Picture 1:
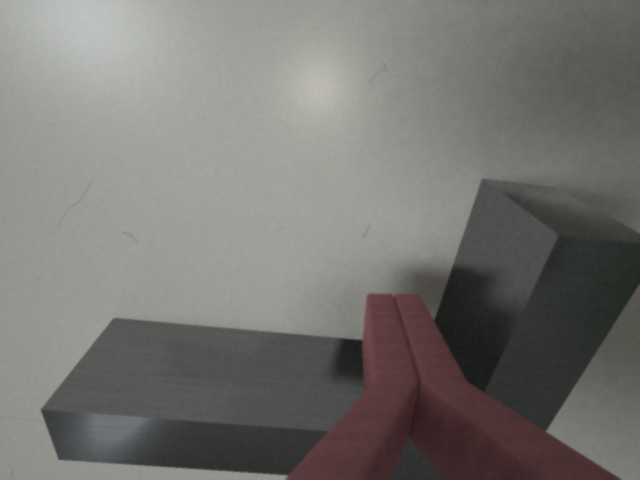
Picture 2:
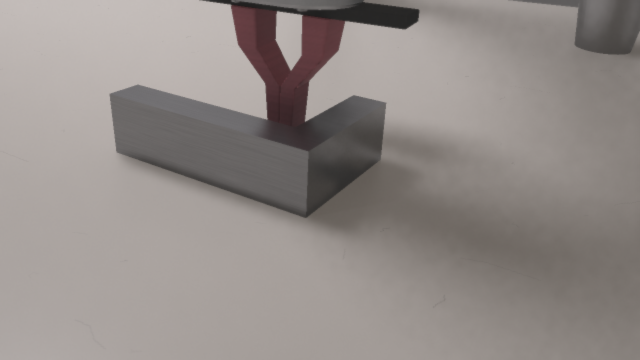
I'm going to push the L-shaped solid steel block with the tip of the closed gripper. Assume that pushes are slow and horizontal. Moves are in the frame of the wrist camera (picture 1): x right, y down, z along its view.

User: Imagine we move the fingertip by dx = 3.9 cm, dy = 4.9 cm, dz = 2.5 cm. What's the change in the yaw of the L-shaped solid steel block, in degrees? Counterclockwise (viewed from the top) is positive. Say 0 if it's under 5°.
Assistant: -26

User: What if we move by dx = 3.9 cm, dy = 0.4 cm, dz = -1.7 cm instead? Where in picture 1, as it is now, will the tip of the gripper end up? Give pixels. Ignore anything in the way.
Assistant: (595, 358)

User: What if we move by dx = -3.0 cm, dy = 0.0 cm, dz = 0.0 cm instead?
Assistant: (272, 321)

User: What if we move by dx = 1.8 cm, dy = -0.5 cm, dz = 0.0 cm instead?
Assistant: (462, 303)
